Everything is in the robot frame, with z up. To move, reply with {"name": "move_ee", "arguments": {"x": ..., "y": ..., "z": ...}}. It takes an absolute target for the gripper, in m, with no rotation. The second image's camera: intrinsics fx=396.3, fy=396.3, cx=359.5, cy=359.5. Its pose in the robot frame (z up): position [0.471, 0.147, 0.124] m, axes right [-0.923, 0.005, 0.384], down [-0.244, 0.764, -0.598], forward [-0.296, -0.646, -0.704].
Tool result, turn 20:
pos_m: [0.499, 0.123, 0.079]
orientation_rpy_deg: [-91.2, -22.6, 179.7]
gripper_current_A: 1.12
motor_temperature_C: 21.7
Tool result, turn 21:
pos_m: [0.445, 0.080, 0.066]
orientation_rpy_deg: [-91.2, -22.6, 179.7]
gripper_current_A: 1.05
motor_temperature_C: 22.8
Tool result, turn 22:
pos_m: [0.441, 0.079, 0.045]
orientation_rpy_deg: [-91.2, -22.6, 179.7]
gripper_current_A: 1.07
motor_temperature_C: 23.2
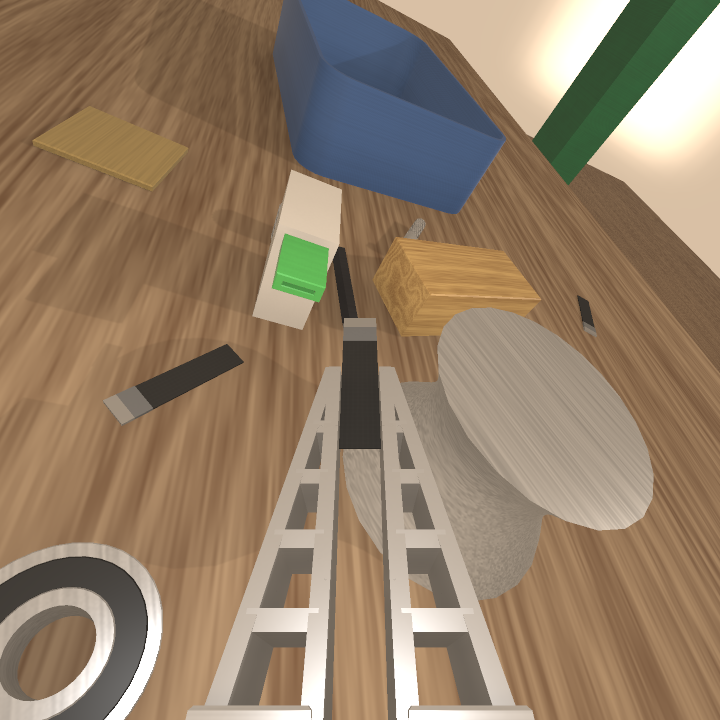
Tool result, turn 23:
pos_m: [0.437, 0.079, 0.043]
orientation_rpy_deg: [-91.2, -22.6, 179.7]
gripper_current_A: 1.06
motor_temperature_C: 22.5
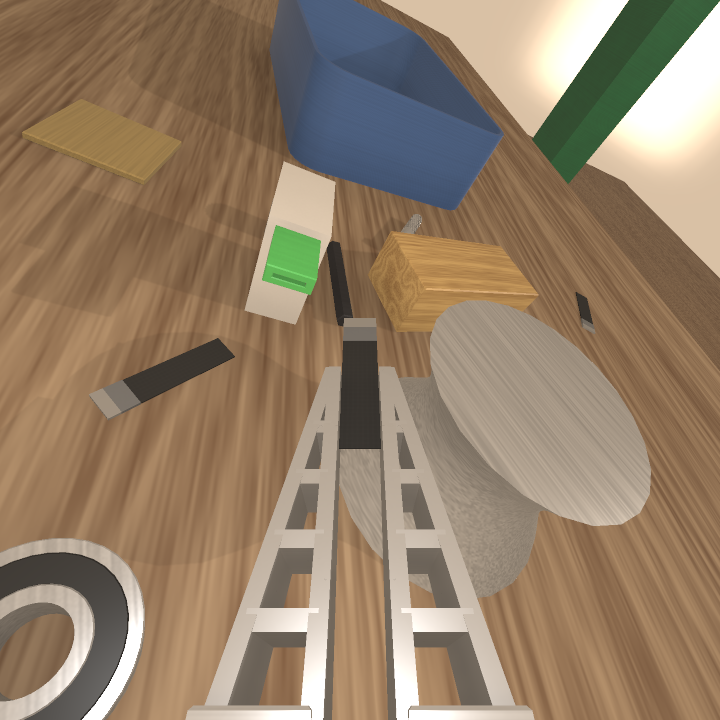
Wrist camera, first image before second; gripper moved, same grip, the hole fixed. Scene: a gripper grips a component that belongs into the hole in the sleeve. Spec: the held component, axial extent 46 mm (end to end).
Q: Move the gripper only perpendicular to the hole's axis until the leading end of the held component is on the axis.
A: {"name": "move_ee", "arguments": {"x": 0.461, "y": 0.079, "z": 0.042}}

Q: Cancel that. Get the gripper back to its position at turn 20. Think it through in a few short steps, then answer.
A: Now at [0.437, 0.079, 0.043]
Move by [0.062, 0.044, 0.036]
x: 0.437 + 0.062 = 0.499
y: 0.079 + 0.044 = 0.123
z: 0.043 + 0.036 = 0.079
=> {"name": "move_ee", "arguments": {"x": 0.499, "y": 0.123, "z": 0.079}}

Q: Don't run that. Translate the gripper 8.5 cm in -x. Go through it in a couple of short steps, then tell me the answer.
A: Now at [0.437, 0.079, 0.043]
Move by [-0.085, 0.000, 0.000]
x: 0.437 - 0.085 = 0.352
y: 0.079 + 0.000 = 0.079
z: 0.043 + 0.000 = 0.043
=> {"name": "move_ee", "arguments": {"x": 0.352, "y": 0.079, "z": 0.043}}
